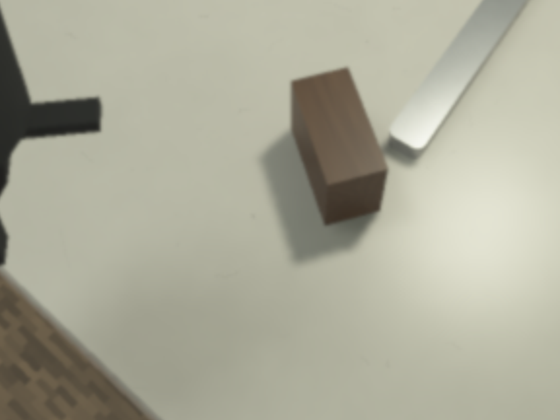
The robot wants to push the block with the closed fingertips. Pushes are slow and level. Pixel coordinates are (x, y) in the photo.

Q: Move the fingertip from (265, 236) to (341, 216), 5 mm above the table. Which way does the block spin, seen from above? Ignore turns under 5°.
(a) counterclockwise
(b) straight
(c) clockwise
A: a
